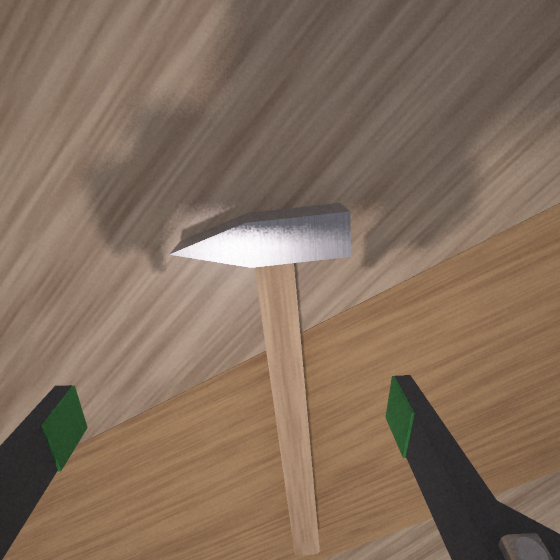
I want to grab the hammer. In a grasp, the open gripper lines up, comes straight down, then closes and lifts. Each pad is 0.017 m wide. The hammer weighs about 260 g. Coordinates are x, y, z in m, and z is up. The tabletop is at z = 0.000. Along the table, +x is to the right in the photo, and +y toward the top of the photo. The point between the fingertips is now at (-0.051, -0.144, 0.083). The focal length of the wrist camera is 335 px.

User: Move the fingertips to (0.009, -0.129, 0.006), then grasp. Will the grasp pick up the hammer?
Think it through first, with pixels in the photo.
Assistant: Open fingertips: (271, 268) and (454, 265)
Their height above the table: 0.006 m
Way in: a finger hits the hammer at (271, 263).
Answer: No

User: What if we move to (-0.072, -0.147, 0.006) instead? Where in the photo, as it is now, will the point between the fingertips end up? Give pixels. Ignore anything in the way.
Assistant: (208, 302)

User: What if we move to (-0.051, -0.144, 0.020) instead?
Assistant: (245, 307)
